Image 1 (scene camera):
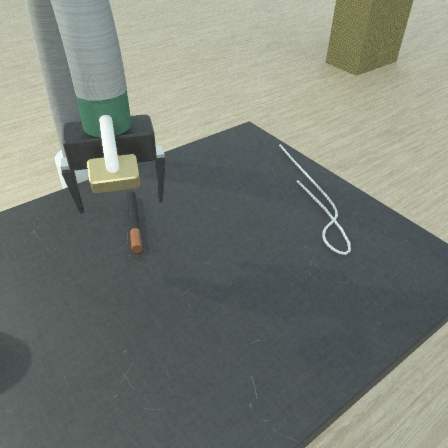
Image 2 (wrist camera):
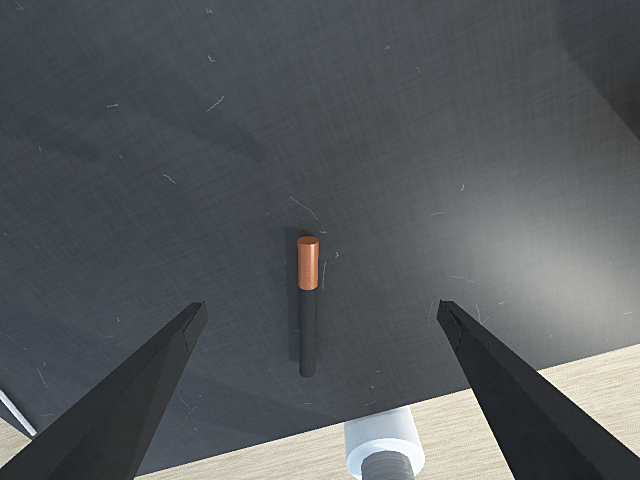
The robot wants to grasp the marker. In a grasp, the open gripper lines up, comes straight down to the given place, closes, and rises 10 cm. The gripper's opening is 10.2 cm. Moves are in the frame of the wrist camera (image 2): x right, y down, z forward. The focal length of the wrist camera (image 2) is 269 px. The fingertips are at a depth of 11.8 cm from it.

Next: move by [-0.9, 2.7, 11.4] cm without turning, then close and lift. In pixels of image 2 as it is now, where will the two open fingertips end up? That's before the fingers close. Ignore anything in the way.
[251, 306] and [369, 306]

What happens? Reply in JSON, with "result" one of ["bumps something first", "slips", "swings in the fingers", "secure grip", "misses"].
{"result": "secure grip"}
